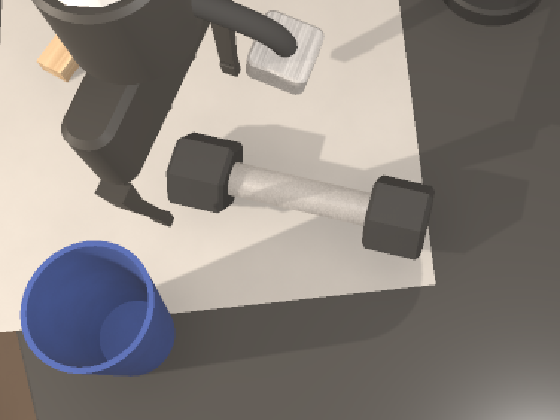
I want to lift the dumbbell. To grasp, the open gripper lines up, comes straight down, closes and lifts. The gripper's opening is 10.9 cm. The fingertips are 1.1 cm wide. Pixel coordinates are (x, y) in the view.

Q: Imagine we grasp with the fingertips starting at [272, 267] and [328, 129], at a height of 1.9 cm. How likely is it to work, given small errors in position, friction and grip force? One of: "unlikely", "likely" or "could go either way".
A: likely
